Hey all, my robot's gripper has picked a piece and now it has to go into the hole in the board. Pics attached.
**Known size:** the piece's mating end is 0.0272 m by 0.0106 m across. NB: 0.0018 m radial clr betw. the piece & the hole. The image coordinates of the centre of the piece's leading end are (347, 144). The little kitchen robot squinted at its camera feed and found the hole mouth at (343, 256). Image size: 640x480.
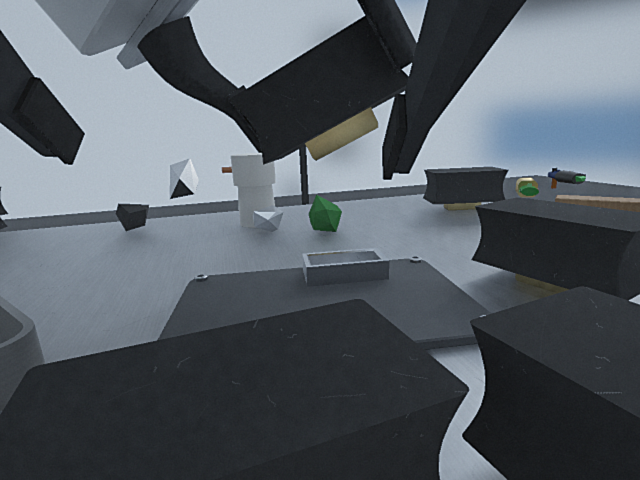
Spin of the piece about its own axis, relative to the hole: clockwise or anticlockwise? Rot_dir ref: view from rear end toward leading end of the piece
clockwise

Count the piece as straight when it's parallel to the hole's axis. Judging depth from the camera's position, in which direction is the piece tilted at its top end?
Away from the camera's position

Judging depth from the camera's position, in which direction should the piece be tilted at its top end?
Toward the camera's position

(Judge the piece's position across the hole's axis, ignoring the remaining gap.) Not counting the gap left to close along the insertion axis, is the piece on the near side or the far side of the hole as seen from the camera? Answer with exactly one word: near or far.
near

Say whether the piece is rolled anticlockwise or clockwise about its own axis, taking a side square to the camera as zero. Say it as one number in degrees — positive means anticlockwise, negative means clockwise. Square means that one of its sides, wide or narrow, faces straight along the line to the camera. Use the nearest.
-4

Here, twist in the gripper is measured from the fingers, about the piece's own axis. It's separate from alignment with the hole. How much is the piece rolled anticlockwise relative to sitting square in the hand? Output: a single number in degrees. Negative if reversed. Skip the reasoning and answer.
+25

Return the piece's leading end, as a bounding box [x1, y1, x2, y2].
[316, 127, 378, 161]

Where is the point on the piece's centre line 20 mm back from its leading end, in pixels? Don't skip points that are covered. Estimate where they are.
(323, 95)

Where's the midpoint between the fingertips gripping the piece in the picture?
(330, 111)

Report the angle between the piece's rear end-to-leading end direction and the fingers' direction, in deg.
14°

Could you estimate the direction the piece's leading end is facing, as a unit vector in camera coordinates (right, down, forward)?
[0.46, 0.87, 0.19]

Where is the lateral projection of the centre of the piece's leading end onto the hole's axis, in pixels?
(340, 143)

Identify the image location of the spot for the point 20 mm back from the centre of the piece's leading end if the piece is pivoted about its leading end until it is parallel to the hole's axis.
(346, 88)

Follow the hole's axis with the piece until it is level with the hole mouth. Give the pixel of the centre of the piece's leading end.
(350, 264)

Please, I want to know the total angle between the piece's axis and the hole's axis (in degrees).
25°
